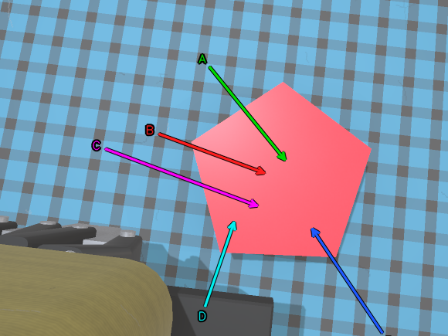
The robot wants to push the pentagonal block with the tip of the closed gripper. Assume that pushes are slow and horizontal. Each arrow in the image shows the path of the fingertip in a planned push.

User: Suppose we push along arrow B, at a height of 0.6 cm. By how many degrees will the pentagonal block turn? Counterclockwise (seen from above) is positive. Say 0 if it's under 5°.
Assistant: 0
